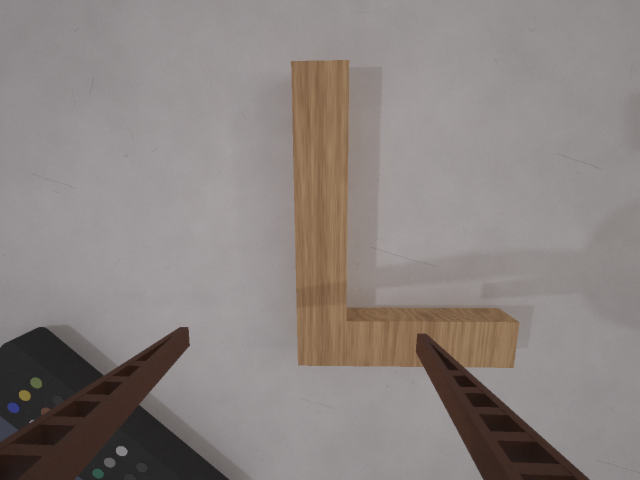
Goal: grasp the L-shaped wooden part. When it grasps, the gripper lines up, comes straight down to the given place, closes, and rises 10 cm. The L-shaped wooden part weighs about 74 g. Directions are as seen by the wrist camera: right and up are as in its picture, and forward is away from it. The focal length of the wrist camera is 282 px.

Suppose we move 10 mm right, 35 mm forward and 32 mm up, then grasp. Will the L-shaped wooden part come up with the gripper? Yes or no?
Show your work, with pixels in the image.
Open fingertips: (235, 259) and (412, 262)
Their height above the table: 8 mm
Way in: clear.
The fingers overlap it by 10 mm from their tips.
Width at the pads: 26 mm
Once gripped, the pads press on it head-on.
Weight: about 74 g
Center of mass: (361, 268), 22 mm horizontally from the middle of where it's gripped
The pads can hold that.
Answer: Yes
